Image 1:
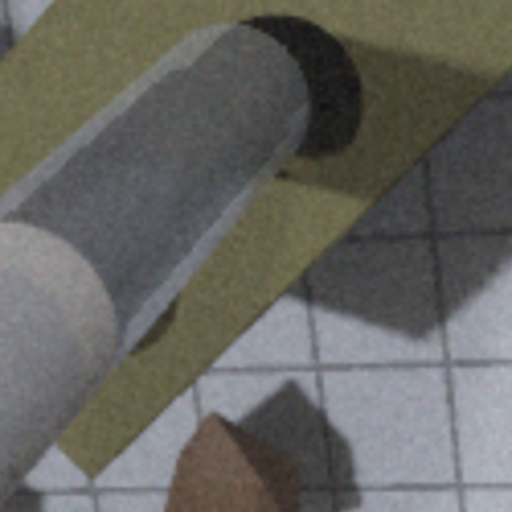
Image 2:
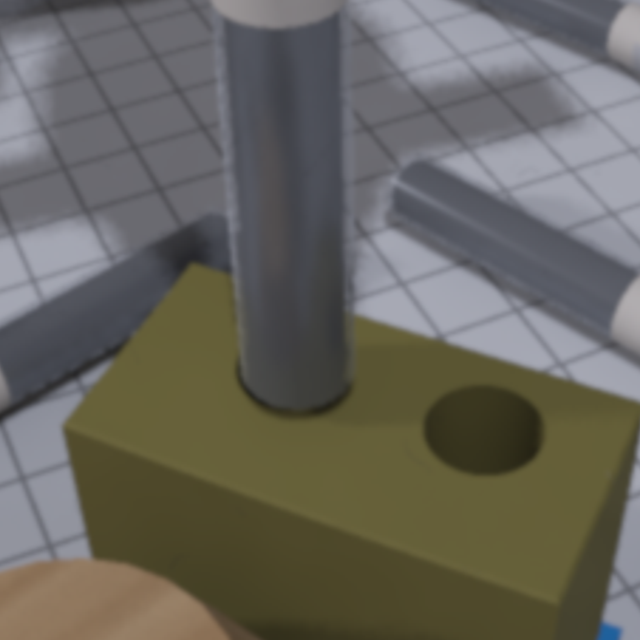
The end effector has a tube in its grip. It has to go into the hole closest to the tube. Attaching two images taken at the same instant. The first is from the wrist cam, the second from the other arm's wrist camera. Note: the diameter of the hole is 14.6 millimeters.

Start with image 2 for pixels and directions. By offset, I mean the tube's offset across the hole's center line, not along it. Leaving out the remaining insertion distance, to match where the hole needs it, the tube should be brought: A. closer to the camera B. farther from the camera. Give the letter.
B
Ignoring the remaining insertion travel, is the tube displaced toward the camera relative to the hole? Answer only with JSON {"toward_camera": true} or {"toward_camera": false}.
{"toward_camera": true}
